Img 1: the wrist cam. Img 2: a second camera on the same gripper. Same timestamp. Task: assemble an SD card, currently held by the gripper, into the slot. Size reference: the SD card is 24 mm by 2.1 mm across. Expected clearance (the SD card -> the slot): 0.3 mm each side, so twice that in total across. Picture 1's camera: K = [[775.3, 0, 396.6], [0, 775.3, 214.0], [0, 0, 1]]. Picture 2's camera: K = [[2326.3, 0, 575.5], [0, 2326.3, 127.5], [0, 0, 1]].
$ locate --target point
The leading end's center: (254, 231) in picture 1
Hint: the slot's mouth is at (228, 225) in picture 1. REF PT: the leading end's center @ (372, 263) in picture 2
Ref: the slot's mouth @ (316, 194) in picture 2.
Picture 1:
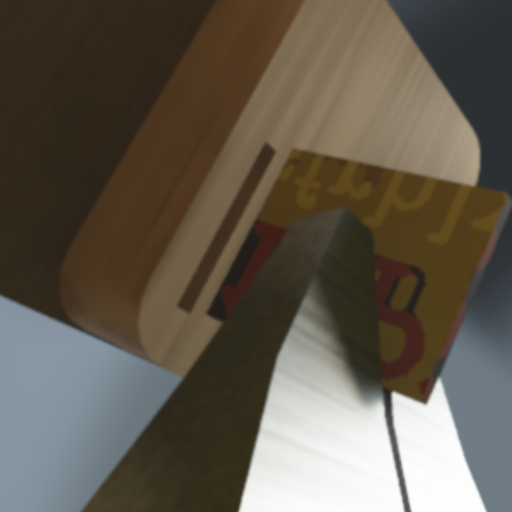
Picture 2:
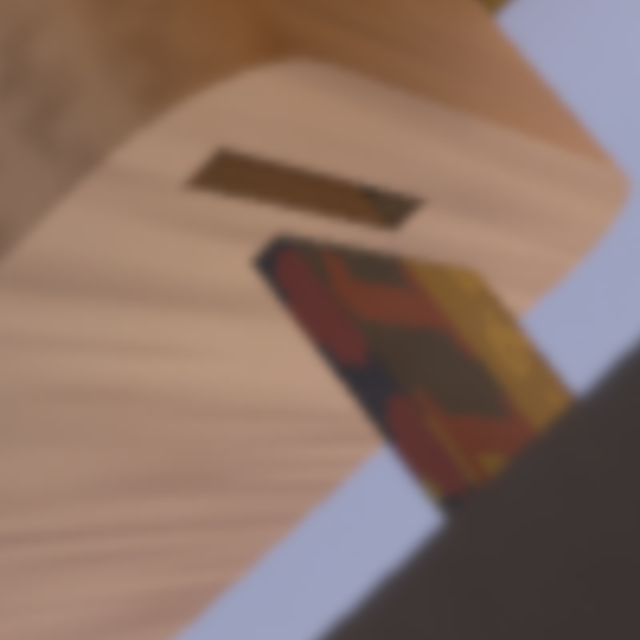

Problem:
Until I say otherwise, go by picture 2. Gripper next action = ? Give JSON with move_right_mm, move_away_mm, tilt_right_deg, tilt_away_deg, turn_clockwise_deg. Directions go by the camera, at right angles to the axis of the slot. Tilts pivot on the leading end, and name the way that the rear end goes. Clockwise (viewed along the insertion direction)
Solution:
{"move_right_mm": 0.0, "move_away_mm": -0.2, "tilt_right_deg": 1, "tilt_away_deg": 0, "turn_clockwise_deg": 0}
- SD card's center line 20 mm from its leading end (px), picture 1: (378, 269)
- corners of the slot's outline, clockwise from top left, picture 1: (265, 141), (276, 151), (189, 314), (176, 306)
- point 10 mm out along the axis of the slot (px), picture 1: (283, 242)
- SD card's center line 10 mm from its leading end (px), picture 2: (493, 420)
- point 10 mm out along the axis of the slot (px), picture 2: (437, 345)
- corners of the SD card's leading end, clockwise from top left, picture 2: (246, 260), (280, 228), (475, 266), (447, 292)
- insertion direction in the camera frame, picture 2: [-0.62, -0.72, 0.31]
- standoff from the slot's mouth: 4.6 mm
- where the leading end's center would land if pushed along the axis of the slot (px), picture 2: (317, 195)
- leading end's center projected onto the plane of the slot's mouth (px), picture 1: (229, 224)
